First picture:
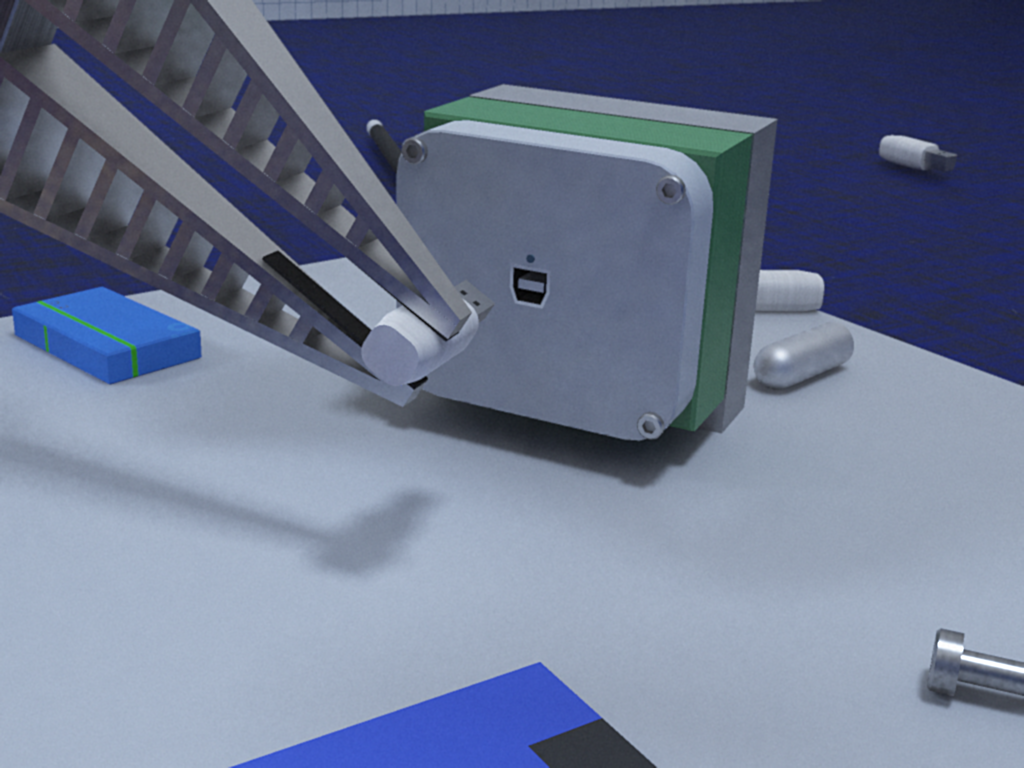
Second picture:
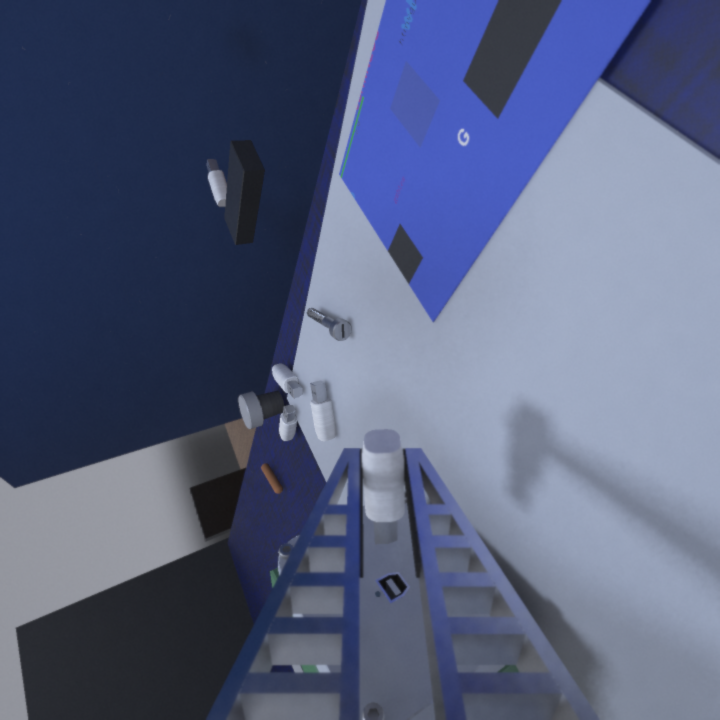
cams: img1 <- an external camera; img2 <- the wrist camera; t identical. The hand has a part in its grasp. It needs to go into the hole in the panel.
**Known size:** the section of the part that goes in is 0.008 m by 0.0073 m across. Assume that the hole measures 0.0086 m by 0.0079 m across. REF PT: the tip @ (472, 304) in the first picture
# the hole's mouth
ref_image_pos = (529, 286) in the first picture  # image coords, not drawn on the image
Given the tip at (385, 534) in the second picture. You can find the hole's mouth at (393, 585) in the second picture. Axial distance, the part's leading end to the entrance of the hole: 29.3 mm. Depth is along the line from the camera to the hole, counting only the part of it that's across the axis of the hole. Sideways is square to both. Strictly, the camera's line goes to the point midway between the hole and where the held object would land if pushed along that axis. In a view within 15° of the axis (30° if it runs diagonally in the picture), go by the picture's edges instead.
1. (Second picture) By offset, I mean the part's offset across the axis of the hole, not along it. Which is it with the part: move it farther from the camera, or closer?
Move it farther from the camera, 2.4 mm.
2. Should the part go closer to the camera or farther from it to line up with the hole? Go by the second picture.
Farther
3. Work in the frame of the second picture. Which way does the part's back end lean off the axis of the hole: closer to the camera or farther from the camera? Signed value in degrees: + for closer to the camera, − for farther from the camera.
-1.3
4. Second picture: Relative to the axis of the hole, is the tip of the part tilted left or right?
right
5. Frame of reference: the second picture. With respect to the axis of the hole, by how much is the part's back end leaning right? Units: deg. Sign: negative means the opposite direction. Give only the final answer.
-3.6
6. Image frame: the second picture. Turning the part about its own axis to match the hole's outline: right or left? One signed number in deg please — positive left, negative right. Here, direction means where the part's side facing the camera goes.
-30.6
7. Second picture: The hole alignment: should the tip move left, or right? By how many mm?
3.7 mm right
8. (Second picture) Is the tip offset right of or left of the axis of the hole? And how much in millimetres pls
3.7 mm left
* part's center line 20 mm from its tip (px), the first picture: (431, 329)
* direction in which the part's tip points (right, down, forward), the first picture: [0.38, -0.31, 0.87]
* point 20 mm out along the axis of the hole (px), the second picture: (396, 548)
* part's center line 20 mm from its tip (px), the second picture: (383, 487)
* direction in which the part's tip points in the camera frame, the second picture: [0.05, 0.89, 0.46]
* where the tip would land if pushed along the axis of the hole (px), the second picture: (383, 590)
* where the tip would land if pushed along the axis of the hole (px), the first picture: (531, 268)
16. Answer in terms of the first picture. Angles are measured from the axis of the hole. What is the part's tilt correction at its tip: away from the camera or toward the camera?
The tip needs 3.8° toward the camera.
